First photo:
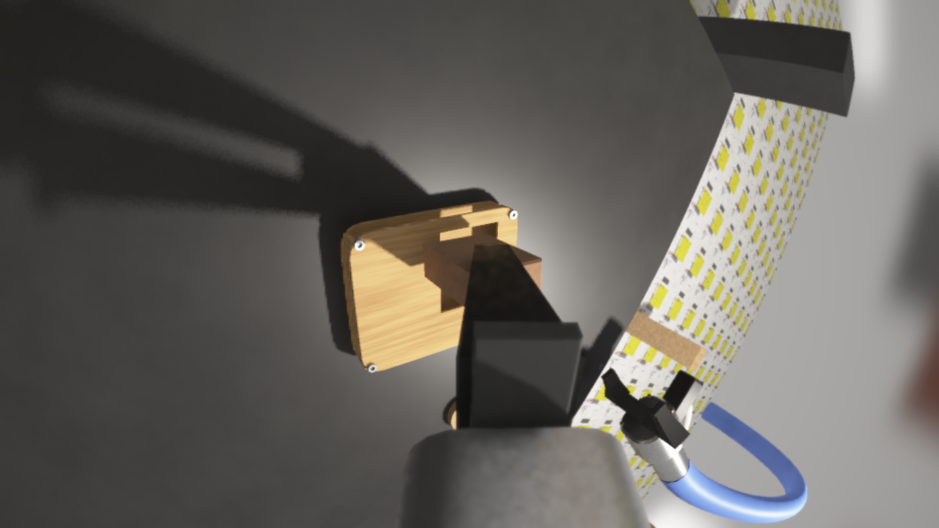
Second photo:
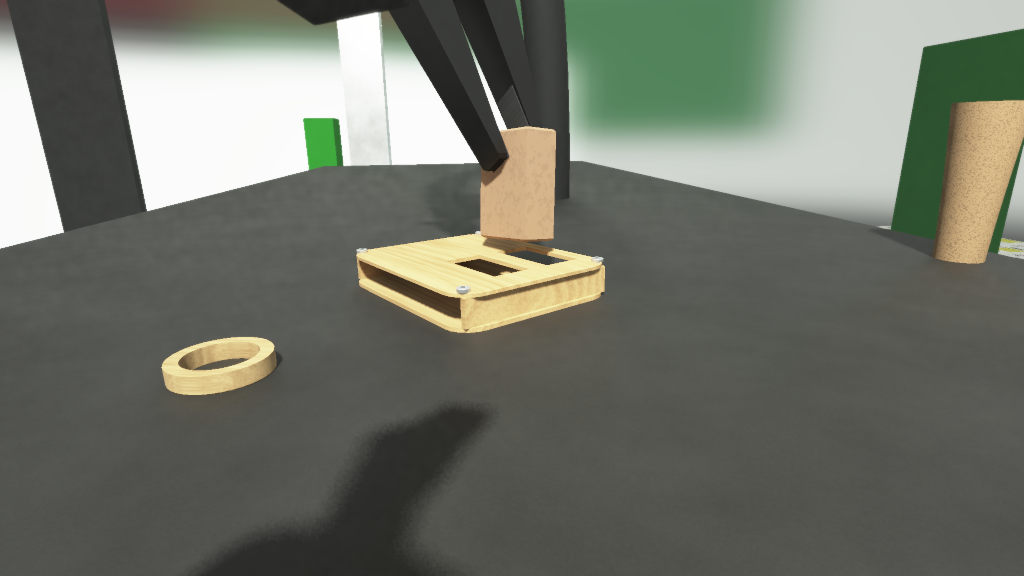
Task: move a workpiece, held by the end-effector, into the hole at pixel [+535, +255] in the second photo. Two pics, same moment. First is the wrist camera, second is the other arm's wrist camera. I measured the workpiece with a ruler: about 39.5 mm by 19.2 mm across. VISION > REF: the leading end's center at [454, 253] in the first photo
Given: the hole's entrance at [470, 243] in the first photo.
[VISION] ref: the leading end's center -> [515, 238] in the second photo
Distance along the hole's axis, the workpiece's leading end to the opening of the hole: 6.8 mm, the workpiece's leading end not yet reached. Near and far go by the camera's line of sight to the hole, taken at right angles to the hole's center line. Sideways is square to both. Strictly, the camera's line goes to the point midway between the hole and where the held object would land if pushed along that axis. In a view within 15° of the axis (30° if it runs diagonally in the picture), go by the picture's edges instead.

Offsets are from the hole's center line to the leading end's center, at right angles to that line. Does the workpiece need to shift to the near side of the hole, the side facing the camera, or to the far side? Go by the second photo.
near
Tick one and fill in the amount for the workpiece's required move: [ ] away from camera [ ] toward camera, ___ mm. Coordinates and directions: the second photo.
Toward camera, 10.9 mm
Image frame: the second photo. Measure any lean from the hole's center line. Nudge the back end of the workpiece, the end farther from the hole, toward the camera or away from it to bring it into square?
Toward the camera
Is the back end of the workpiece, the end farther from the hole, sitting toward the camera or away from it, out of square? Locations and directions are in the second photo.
Away from it
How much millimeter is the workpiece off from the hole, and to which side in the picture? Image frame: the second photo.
10.5 mm to the left
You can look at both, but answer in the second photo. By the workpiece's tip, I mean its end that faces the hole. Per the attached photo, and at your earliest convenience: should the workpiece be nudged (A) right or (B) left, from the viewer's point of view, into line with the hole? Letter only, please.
A
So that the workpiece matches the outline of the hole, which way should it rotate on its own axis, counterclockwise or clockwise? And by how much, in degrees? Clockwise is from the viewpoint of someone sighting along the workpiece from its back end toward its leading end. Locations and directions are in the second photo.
0 degrees
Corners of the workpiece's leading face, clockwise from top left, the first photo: [423, 245], [482, 235], [482, 262], [425, 273]
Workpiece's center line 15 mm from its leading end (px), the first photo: [466, 261]
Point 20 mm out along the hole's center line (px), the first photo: [489, 254]
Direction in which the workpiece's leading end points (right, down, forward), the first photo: [-0.48, -0.28, 0.83]
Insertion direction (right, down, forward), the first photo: [-0.55, -0.36, 0.76]
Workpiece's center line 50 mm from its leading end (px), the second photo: [517, 144]
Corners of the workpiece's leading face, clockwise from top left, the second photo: [483, 237], [507, 236], [550, 240], [525, 241]
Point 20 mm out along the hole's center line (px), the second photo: [535, 217]
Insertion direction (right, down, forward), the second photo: [0.02, 0.96, 0.28]
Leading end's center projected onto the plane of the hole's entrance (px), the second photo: [515, 251]
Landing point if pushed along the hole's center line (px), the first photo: [448, 250]
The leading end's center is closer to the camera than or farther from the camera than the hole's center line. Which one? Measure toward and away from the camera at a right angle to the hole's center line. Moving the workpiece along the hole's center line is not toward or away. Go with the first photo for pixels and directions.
Closer
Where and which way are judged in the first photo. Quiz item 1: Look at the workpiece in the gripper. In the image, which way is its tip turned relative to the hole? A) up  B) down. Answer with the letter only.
B
